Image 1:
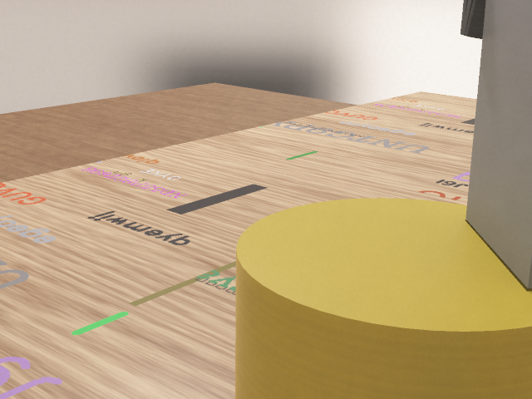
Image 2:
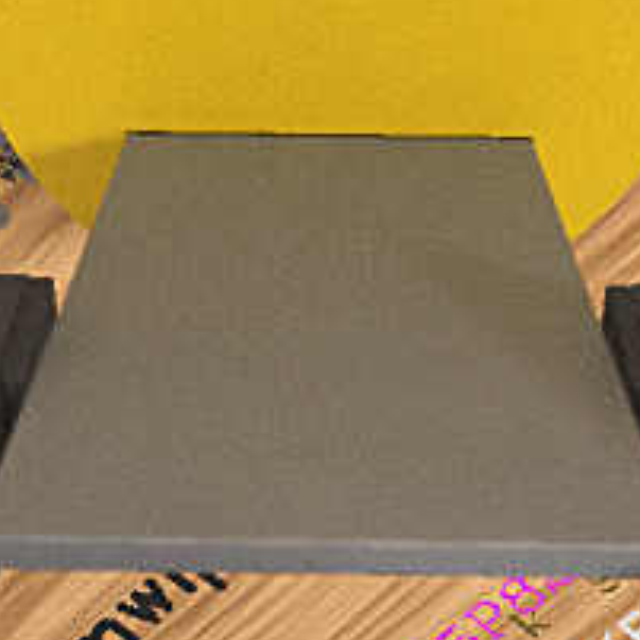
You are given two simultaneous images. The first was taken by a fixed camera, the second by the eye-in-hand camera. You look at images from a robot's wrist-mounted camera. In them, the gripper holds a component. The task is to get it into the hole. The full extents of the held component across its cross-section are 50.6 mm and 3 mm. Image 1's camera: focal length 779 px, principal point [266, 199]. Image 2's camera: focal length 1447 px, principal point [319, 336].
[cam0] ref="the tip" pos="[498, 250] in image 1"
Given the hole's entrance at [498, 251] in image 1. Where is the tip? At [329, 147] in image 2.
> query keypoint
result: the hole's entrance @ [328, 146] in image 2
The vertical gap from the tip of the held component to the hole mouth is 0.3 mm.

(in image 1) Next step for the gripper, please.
It's lined up and straight, so slide it straight in.
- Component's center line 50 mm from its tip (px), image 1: [519, 55]
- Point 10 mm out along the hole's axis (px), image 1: [502, 214]
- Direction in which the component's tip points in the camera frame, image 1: [-0.01, 0.96, 0.29]
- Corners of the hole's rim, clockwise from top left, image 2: [125, 130], [532, 136], [530, 162], [127, 156]
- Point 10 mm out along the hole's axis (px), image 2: [328, 175]
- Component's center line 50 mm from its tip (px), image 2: [328, 325]
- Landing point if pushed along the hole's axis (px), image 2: [329, 147]
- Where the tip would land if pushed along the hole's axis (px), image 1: [498, 251]
